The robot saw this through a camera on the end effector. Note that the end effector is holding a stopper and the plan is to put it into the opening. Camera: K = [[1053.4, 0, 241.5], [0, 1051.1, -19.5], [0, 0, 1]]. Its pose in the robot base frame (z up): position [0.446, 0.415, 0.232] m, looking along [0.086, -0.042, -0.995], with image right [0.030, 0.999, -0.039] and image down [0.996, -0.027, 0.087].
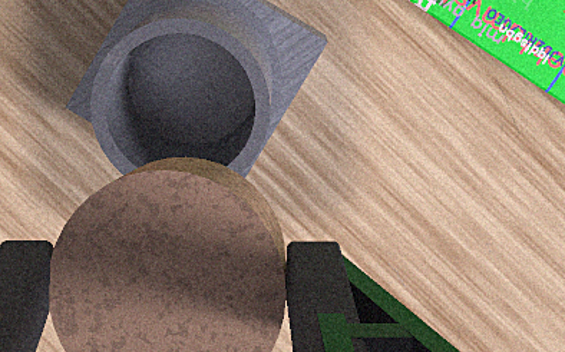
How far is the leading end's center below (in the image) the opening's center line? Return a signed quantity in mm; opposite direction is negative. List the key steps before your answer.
Leading end at (200, 233), opening at (180, 107)
Gap along the axis ≈ 41.1 mm
Pushed straight in, it lands at (217, 159)
Its miss has a component of 51.5 px toward the bottom of the picture
Scale that way ≈ 5.42 px/mm
Offset = 51.5 / 5.42 = 9.5 mm
=> 9.5

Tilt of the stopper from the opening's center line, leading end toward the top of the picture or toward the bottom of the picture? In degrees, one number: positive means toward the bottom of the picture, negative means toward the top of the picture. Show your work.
Leading end at (200, 233)
20 mm back along its center line: (177, 271)
If it were straight, that would be at (187, 285)
The difference has a component of 14.2 px toward the top of the picture
At about 7.84 px/mm, that's 14.2 / 7.84 = 1.8 mm
Its rear end leans asin(1.8 / 20) = 5° that way, so its leading end points toward the bottom of the picture
=> 5

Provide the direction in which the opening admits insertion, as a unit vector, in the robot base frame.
[0.00, 0.00, -1.00]

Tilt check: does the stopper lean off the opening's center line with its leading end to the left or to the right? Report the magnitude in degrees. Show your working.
Leading end at (200, 233)
20 mm back along its center line: (177, 271)
If it were straight, that would be at (187, 285)
The difference has a component of 10.1 px to the left
At about 8.06 px/mm, that's 10.1 / 8.06 = 1.3 mm
Its rear end leans asin(1.3 / 20) = 4° that way, so its leading end points to the right
=> 4° right

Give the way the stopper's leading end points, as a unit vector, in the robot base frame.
[0.09, 0.06, -0.99]

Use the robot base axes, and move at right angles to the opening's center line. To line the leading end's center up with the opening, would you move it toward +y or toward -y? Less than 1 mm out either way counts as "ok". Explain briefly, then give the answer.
Move to the right ≈ -6.8 mm, along [0.03, 1.00, 0.00]
Move toward the bottom of the picture ≈ -9.5 mm, along [1.00, -0.03, 0.00]
y: -6.8 × 1.0 + -9.5 × -0.03 = -6.5 mm
=> -y
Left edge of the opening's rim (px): (105, 107)
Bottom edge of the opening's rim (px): (180, 181)
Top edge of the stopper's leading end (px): (200, 161)
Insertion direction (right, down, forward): [0.04, -0.09, 1.00]
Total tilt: 6°
